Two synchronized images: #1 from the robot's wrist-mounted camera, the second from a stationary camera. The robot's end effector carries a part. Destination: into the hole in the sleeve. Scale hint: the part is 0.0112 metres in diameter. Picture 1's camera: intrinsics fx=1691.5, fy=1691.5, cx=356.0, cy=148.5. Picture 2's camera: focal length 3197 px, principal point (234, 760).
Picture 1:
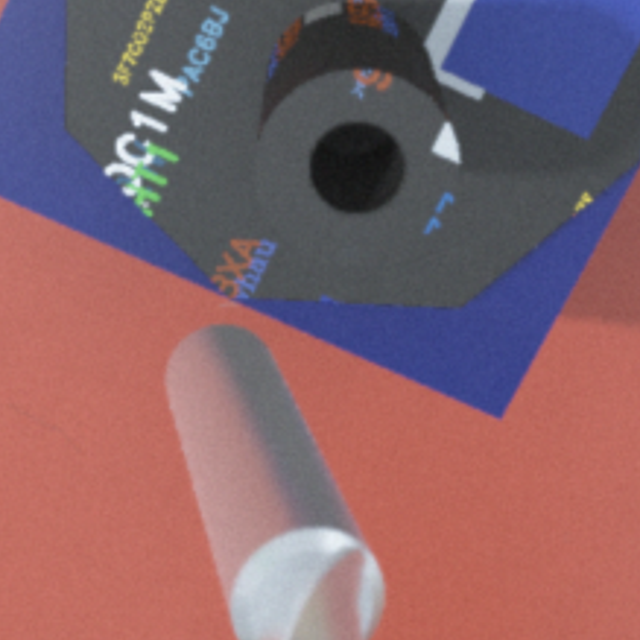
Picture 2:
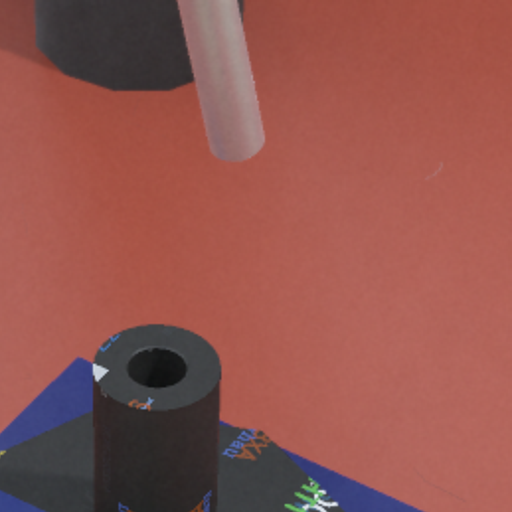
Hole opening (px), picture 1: (357, 169)
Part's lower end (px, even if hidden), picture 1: (219, 373)
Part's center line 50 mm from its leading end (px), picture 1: (302, 587)
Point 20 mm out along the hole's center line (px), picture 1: (360, 215)
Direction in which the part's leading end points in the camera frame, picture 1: [-0.20, -0.19, 0.96]
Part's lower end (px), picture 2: (238, 146)
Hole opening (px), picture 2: (157, 366)
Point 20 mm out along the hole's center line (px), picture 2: (157, 294)
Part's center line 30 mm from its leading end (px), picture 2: (213, 28)
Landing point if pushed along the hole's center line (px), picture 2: (230, 356)
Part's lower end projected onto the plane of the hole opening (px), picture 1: (243, 208)

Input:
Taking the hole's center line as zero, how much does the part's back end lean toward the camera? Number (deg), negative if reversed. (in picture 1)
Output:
+5

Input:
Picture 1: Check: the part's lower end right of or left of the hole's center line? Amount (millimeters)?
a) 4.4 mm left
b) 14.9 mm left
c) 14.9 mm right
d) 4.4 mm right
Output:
b

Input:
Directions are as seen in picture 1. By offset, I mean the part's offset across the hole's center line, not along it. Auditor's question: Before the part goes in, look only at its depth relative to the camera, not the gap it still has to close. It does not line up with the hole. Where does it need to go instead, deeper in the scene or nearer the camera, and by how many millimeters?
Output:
Nearer the camera, 5.9 mm

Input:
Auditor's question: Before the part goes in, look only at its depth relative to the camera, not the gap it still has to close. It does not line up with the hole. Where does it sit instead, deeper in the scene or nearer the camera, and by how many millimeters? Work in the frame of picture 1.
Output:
Deeper in the scene, 5.9 mm

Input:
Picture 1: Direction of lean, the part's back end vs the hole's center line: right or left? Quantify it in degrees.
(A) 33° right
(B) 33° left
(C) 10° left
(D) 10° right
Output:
D

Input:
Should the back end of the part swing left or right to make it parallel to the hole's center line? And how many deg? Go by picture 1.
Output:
Left, 10°

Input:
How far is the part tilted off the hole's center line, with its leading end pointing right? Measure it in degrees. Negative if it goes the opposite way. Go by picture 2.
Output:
+11
